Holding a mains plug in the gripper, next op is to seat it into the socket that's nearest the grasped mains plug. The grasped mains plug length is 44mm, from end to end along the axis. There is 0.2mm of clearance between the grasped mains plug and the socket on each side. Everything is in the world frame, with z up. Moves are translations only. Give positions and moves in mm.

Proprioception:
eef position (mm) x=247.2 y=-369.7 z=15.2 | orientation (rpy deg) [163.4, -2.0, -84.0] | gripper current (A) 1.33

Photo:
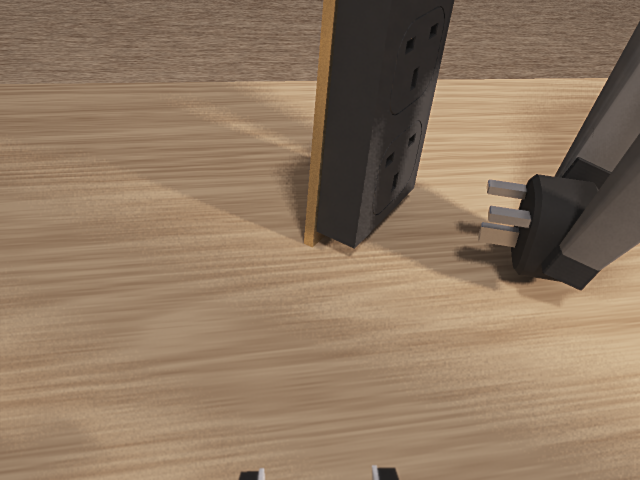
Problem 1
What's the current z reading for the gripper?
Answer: 15.2
